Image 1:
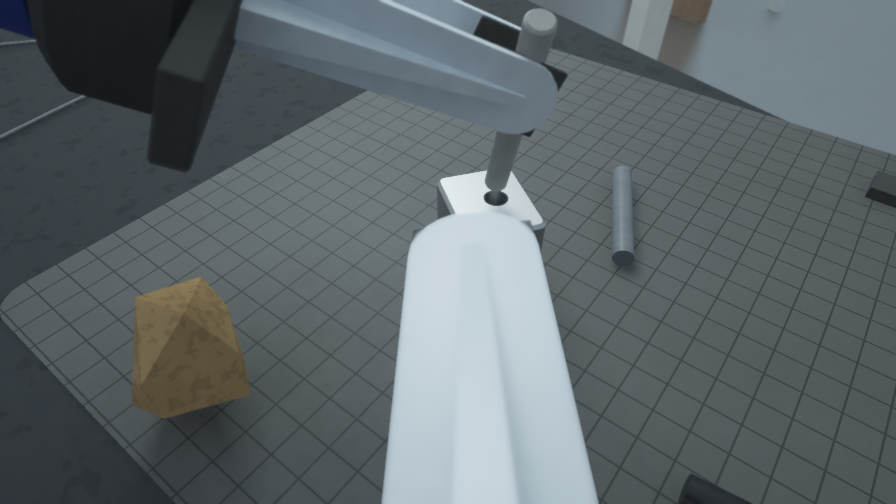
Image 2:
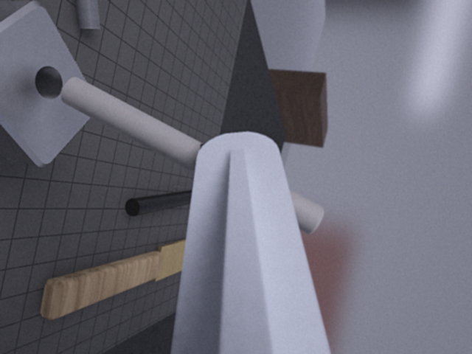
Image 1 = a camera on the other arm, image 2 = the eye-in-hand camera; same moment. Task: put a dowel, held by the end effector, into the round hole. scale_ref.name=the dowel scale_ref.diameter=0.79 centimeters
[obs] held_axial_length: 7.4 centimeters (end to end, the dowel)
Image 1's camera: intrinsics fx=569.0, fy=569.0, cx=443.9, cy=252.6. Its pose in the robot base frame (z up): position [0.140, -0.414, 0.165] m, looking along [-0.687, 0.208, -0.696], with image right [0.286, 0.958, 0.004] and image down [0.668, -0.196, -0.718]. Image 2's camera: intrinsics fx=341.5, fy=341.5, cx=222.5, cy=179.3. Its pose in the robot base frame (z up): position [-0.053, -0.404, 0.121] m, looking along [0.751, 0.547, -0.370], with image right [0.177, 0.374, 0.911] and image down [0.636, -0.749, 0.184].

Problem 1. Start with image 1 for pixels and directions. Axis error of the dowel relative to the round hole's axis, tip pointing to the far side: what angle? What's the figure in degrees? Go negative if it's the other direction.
23
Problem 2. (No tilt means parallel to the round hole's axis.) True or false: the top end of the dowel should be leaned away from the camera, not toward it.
True
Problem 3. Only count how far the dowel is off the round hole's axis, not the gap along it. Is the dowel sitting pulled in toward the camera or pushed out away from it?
Pulled in toward the camera, 1.0 mm.
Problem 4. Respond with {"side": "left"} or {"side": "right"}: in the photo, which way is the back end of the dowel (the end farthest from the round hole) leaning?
{"side": "right"}
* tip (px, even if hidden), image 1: [495, 182]
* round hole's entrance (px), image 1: [495, 198]
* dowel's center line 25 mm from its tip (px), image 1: [506, 142]
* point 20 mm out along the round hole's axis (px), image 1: [499, 150]
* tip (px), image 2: [69, 89]
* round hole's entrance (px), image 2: [49, 83]
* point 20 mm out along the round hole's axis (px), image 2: [105, 89]
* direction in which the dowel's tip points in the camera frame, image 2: [-0.88, -0.47, 0.08]
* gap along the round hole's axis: 7.6 mm
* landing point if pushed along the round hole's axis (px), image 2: [48, 87]
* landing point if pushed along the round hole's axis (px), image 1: [494, 199]
